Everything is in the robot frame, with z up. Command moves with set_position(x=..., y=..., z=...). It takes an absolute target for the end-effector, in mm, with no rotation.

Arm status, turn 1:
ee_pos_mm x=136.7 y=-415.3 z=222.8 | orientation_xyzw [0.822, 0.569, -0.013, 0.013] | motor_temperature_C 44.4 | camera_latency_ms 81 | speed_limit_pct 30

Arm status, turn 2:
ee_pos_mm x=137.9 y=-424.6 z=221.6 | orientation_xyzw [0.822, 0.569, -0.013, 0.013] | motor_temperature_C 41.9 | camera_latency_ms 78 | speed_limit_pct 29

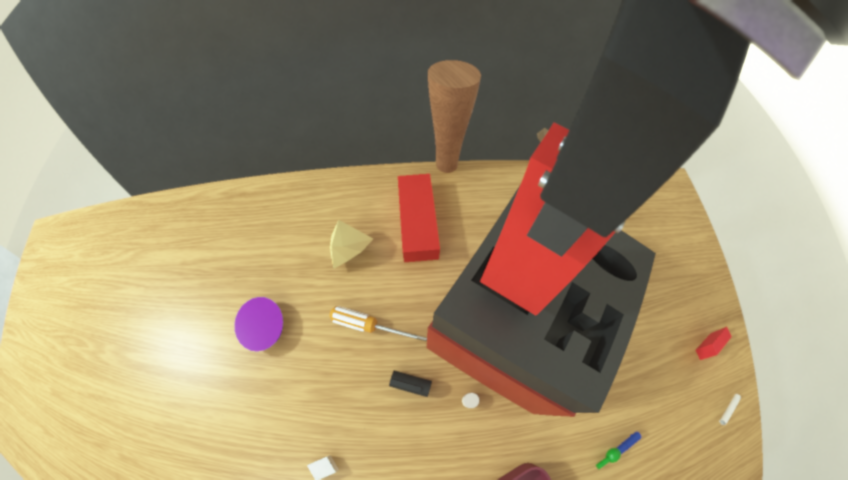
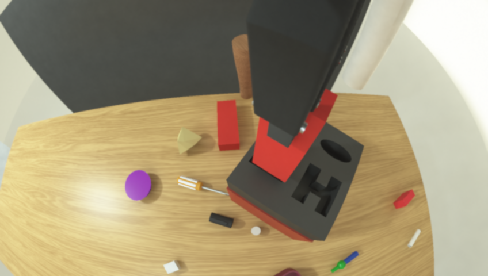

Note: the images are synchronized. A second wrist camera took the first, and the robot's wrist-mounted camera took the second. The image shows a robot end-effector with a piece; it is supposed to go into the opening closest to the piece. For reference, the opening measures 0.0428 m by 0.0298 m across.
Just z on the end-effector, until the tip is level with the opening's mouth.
set_position(x=137.9, y=-424.6, z=208.7)
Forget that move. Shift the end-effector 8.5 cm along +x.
set_position(x=222.9, y=-424.6, z=221.6)
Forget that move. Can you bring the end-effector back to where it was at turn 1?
set_position(x=136.7, y=-415.3, z=222.8)
